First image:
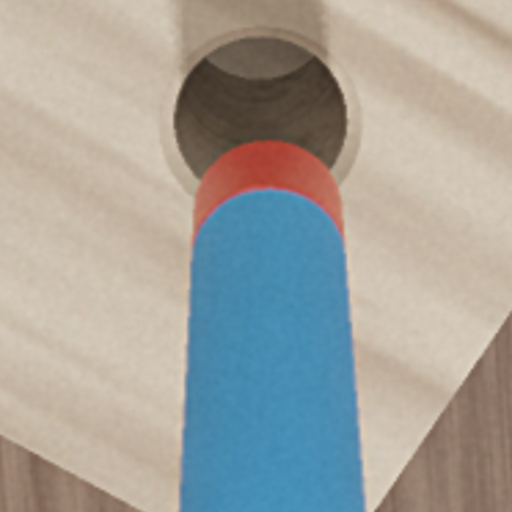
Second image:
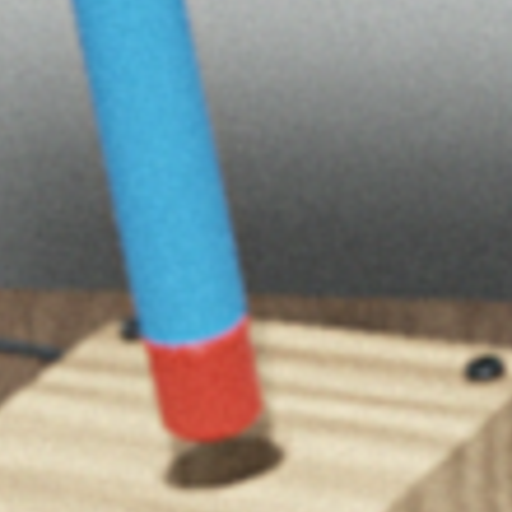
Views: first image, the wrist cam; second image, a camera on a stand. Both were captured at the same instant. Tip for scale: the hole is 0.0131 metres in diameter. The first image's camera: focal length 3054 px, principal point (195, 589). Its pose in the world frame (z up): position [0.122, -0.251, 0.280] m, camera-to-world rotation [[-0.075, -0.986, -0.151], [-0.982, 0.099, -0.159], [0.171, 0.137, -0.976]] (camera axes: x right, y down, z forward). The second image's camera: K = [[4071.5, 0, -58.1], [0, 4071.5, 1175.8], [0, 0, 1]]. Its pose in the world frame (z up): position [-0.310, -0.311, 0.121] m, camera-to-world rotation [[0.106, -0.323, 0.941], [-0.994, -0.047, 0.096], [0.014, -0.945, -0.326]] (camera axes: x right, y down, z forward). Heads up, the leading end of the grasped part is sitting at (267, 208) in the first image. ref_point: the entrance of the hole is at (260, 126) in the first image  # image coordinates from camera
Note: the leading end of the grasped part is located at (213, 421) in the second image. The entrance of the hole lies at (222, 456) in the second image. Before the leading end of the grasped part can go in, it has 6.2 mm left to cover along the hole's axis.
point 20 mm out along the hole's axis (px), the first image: (261, 216)
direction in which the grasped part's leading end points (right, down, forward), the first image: [0.02, -0.45, 0.89]
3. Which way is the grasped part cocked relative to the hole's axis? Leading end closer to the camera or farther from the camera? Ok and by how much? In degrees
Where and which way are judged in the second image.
0°
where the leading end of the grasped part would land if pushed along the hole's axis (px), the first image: (267, 180)
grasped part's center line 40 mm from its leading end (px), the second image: (139, 55)
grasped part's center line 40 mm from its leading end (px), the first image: (271, 425)
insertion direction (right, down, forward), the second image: [0.22, 0.79, 0.57]
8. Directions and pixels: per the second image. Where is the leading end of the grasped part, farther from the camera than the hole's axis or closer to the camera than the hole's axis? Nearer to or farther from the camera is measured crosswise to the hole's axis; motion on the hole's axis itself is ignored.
closer
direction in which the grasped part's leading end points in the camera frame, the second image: [0.22, 0.79, 0.57]
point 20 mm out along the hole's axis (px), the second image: (186, 282)
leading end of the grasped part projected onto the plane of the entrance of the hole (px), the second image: (224, 474)
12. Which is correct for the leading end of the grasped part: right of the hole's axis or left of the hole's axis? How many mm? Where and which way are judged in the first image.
right, 0.5 mm
